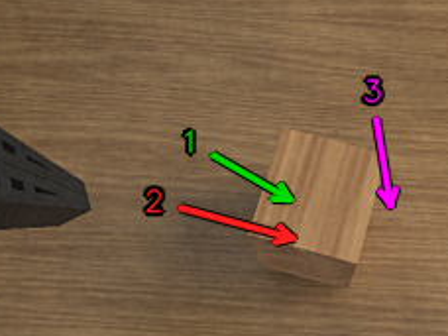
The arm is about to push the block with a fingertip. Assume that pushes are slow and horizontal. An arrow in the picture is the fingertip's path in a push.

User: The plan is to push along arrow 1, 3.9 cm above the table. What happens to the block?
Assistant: It slides along with almost no turn.
